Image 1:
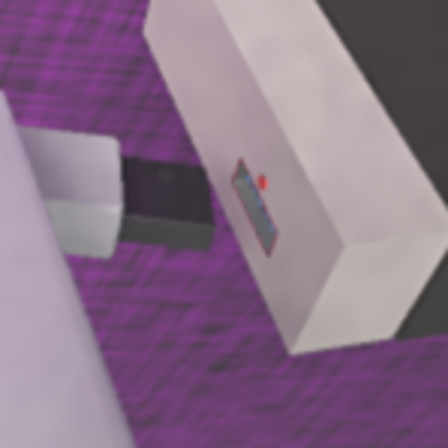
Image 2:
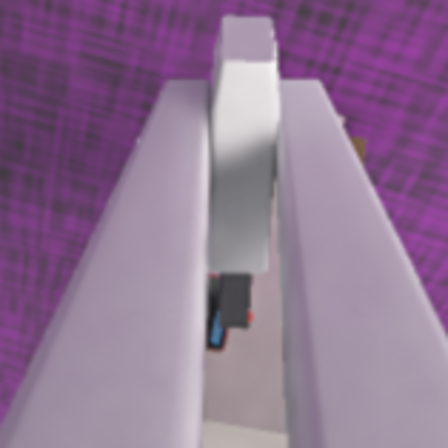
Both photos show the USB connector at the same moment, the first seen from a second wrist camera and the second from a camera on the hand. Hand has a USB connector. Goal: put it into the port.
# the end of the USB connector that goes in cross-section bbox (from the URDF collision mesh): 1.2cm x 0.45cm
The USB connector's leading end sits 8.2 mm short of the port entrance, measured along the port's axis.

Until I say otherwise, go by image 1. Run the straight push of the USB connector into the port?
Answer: Not yet. Swing the USB connector's back end 15° down in the image and 9° toward the camera, pivoting on its tip. Turn it 11° clockwise, as seen from its back end. Shift the USB connector 0.6 mm down in the image and 4.1 mm away from the camera. Then guide it straight in.
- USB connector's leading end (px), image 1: (207, 208)
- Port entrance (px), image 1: (254, 206)
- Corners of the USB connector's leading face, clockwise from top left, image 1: (206, 165), (217, 226), (209, 253), (199, 191)
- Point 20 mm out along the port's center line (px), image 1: (111, 226)
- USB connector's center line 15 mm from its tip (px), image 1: (92, 194)
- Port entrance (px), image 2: (215, 312)
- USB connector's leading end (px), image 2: (233, 300)
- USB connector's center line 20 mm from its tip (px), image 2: (239, 195)
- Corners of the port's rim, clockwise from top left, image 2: (208, 276), (237, 280), (221, 350), (192, 345)
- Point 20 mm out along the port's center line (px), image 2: (207, 243)
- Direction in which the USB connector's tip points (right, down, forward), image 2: [-0.04, 0.88, 0.48]
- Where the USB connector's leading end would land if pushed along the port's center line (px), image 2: (235, 326)
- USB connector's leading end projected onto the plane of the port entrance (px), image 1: (266, 200)
